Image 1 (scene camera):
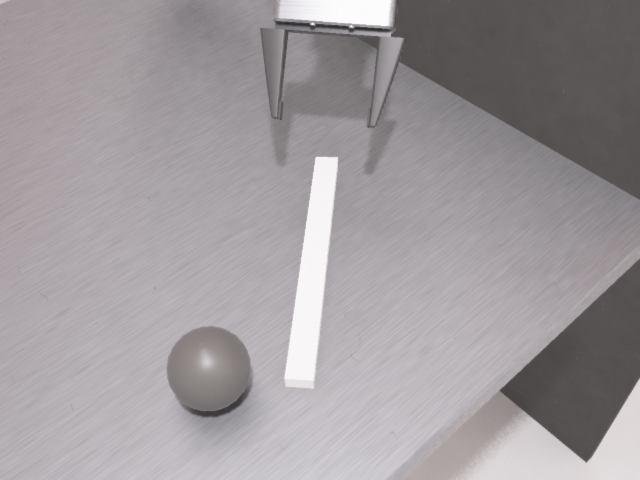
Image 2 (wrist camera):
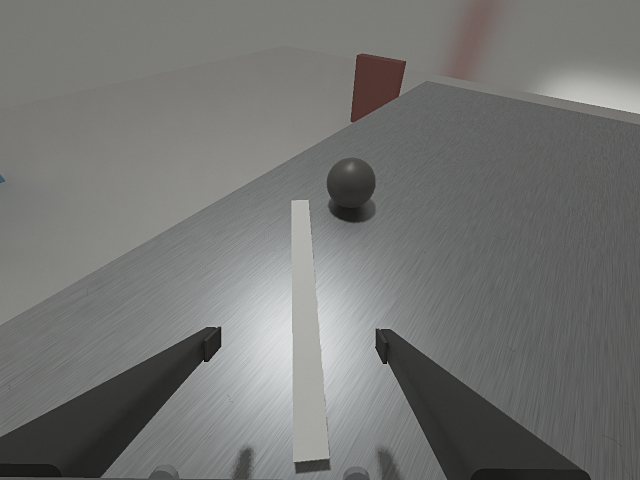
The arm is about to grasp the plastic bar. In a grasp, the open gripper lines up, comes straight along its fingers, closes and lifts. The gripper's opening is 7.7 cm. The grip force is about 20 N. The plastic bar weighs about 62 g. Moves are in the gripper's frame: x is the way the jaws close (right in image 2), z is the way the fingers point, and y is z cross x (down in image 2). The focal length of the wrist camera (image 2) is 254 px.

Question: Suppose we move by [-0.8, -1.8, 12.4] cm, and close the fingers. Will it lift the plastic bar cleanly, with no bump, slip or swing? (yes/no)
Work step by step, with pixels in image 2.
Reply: Open fingertips: [262, 266] and [340, 266]
Their height above the table: 1.7 cm
Way in: clear.
Between the pads: nothing. They close 0.1 cm to the side of it.
Answer: no

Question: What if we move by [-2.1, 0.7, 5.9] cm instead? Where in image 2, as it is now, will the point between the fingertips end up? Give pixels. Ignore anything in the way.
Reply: [276, 312]

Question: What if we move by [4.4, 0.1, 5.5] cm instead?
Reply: [366, 307]
